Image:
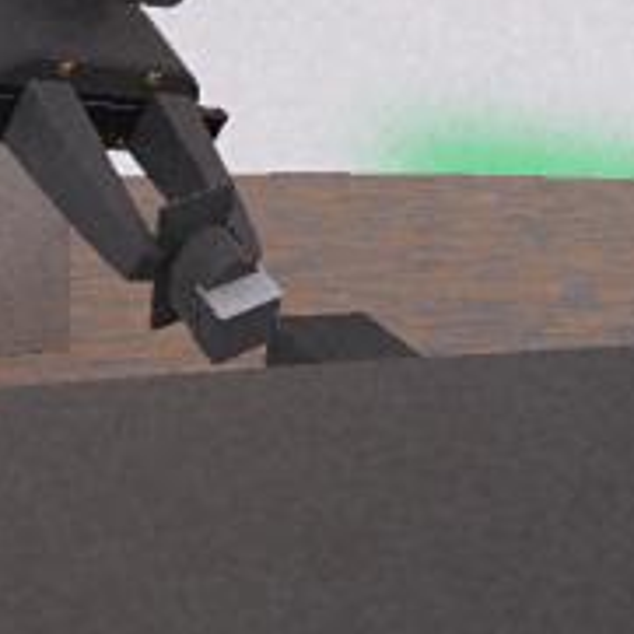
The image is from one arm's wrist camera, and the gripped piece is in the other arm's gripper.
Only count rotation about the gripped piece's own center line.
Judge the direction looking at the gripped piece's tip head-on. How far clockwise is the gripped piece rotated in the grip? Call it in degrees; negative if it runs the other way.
-23

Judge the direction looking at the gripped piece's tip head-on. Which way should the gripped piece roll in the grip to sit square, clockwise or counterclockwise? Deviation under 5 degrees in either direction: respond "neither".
Clockwise
